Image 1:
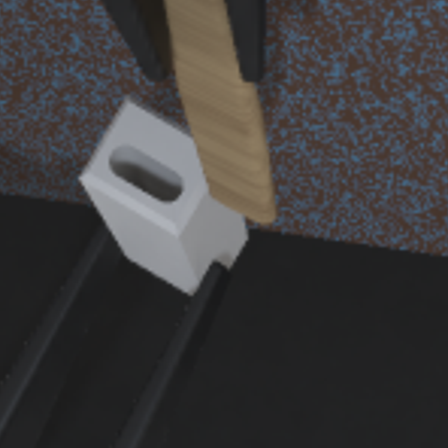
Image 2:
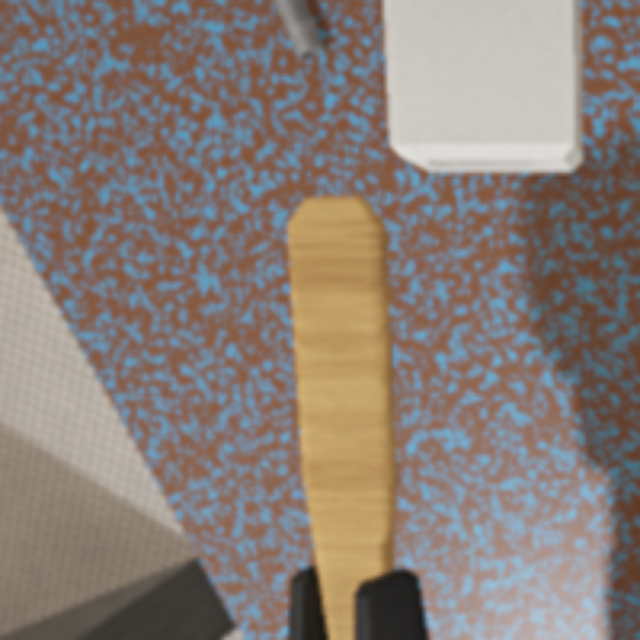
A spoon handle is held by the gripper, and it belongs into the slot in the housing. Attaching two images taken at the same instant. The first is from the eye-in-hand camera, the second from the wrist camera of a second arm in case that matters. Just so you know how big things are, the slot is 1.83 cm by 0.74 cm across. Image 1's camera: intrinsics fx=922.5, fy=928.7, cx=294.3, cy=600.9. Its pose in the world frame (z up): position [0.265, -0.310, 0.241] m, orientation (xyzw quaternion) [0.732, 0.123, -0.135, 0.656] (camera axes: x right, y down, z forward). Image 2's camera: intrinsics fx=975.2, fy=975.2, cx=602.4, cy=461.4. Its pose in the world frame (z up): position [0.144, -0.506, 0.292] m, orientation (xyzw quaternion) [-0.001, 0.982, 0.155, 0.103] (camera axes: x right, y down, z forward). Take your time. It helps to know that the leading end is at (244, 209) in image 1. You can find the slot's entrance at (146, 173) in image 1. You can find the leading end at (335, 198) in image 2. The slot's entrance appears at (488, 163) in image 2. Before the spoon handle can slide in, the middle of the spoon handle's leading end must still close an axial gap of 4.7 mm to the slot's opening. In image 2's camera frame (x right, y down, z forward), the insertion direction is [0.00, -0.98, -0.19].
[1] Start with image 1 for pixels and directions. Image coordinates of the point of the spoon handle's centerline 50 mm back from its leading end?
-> (215, 80)

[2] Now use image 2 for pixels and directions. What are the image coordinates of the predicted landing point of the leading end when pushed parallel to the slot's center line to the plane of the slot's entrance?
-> (333, 166)

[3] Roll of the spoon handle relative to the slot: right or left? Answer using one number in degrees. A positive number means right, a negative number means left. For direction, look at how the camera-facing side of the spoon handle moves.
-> -4

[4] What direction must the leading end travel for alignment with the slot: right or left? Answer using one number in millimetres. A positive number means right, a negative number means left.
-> 23.3

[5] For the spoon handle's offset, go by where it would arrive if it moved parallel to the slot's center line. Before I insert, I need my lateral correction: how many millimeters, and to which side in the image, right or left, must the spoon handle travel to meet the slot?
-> 23.3 mm, right

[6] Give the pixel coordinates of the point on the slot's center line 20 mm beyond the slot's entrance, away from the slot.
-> (492, 297)

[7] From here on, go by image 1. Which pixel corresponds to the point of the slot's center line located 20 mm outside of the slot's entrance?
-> (126, 128)

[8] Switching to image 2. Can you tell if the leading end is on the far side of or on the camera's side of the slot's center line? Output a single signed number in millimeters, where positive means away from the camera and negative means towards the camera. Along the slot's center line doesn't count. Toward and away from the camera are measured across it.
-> 8.2

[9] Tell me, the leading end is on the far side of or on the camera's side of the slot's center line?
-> Far side

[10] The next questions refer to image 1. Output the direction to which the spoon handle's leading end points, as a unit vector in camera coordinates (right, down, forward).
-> [0.04, -0.01, 1.00]

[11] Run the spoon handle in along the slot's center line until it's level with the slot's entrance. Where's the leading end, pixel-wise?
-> (247, 217)

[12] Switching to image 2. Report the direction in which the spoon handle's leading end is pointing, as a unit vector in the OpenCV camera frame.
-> [0.00, -0.98, -0.19]

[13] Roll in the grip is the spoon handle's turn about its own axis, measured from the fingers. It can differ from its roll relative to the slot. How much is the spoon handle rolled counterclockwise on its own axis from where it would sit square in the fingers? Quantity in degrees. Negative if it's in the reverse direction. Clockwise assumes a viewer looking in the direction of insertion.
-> -25
